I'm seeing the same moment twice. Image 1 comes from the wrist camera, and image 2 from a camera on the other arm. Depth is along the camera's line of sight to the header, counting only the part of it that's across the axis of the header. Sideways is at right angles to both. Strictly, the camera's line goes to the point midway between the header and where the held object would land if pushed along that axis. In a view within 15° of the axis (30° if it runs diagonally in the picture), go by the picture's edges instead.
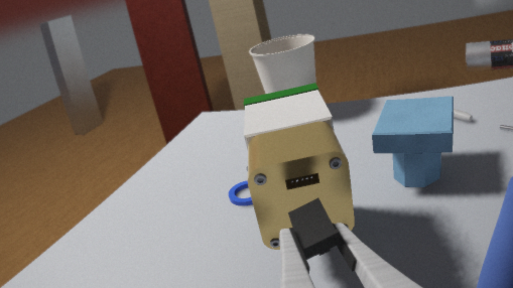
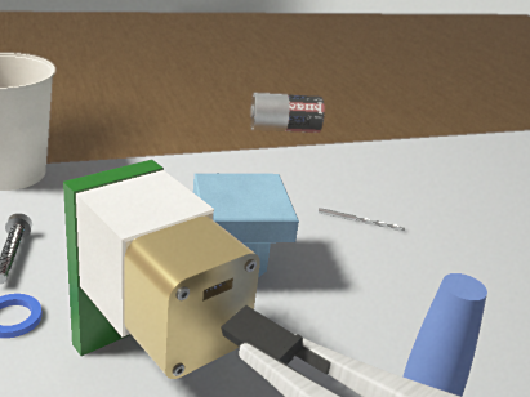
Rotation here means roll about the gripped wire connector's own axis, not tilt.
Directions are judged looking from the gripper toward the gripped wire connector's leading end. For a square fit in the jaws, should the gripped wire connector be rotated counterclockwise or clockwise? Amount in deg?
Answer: 28° clockwise

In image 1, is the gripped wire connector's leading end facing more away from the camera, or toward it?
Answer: away

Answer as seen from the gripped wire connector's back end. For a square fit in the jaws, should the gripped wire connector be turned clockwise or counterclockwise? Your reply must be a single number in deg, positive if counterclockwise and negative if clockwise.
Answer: -28

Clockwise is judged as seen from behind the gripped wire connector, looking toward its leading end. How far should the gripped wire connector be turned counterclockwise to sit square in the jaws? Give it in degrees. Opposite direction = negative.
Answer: -28

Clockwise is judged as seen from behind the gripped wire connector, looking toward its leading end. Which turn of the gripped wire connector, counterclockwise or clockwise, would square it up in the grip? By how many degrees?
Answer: 28° clockwise
